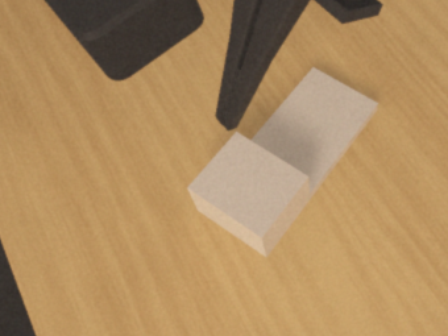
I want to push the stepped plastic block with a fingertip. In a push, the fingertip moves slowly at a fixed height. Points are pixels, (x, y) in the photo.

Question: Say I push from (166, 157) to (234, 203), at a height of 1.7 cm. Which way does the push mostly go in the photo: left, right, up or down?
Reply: right

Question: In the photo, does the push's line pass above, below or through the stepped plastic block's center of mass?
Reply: Below it

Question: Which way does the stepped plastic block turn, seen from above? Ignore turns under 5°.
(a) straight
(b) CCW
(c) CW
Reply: b
